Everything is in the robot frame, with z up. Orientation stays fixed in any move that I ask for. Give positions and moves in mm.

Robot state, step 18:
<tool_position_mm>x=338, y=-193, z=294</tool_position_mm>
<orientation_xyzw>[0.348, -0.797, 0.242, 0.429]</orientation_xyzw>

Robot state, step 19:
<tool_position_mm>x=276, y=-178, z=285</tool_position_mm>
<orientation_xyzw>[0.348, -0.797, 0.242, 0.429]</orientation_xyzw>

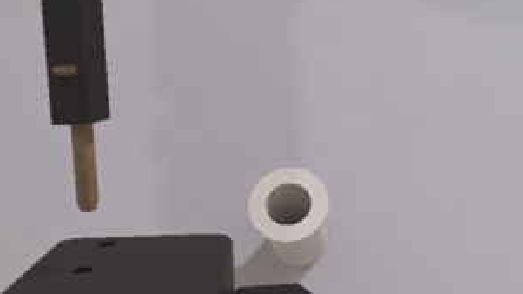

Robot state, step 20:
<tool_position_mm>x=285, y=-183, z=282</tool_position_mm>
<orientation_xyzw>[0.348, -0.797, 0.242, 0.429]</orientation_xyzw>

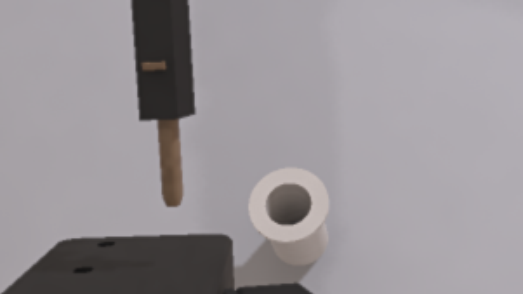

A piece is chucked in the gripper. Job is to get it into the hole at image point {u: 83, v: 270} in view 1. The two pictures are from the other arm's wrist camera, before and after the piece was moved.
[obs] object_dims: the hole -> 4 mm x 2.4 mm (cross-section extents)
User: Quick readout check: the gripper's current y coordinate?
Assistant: -183 mm
